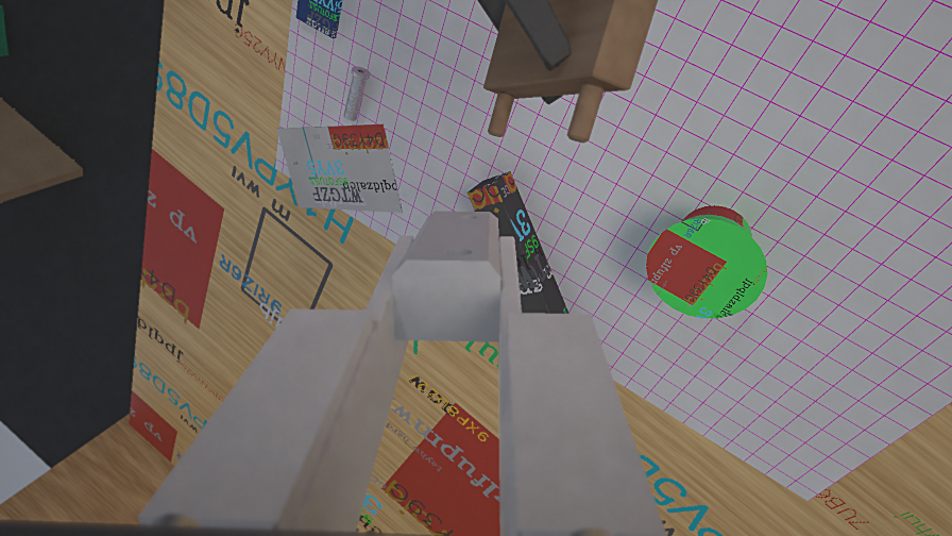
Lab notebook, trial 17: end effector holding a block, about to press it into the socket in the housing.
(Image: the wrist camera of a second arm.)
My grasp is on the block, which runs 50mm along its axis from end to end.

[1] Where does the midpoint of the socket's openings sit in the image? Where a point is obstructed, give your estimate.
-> [463, 232]

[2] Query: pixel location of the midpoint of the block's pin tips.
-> [530, 137]

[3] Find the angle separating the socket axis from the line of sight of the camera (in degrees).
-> 78°

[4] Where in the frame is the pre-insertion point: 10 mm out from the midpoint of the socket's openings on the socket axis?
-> [463, 190]

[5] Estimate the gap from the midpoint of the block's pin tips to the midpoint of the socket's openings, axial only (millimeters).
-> 22.3 mm

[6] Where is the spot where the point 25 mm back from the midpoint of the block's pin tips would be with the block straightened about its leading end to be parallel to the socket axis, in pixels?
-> [534, 18]

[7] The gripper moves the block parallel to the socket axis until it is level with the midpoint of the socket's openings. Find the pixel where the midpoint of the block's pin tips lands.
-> [527, 233]

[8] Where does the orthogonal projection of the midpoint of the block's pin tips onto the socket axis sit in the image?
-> [463, 137]

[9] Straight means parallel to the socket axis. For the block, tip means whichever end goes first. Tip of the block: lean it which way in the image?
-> Right

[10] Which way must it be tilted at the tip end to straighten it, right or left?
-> right

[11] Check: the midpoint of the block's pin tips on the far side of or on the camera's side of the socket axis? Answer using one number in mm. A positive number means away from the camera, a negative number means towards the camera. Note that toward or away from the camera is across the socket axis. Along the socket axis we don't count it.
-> -0.4

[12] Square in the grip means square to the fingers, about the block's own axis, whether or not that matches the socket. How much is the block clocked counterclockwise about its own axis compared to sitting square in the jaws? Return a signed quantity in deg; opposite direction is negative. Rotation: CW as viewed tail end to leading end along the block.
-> 31

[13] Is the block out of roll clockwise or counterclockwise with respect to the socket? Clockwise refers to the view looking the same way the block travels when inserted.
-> counterclockwise

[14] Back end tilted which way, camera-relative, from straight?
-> Away from the camera.
